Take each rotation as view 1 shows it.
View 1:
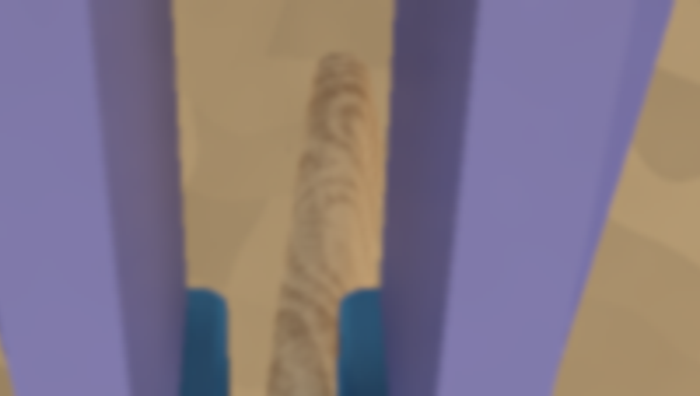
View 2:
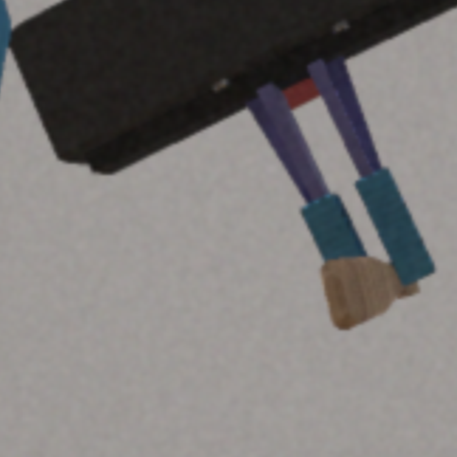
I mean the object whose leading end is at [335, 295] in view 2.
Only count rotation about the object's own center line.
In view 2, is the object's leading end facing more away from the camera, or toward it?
toward

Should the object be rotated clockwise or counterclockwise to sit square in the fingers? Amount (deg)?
clockwise, 11 deg

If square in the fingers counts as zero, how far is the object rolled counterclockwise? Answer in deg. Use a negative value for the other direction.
11
